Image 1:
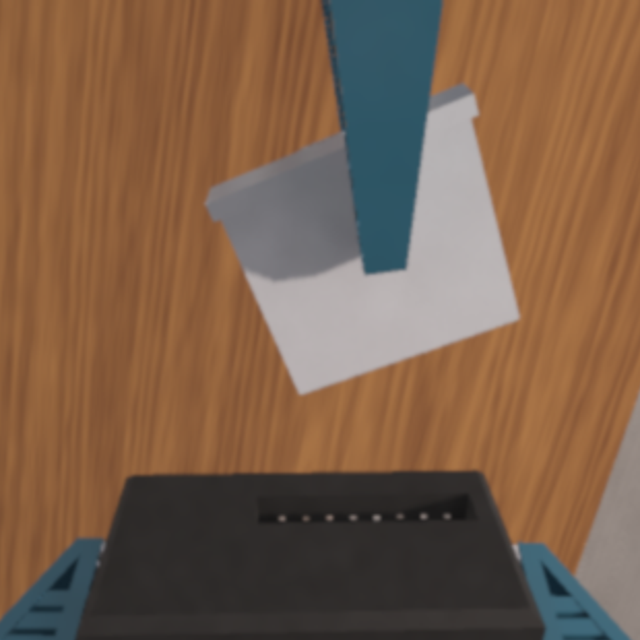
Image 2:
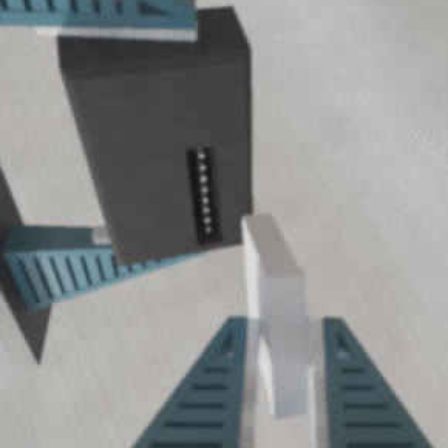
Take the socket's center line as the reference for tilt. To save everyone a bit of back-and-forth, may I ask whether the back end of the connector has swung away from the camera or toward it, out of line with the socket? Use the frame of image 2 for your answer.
Toward

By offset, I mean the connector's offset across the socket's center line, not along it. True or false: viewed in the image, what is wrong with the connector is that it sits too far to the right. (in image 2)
True

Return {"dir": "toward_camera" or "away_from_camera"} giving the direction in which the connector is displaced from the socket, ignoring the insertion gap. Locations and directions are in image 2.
{"dir": "away_from_camera"}

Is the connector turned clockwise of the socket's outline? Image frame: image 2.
Yes.

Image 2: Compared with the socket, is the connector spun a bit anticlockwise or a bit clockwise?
clockwise

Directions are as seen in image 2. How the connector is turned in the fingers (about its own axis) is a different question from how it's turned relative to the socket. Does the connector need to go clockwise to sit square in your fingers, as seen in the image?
Yes
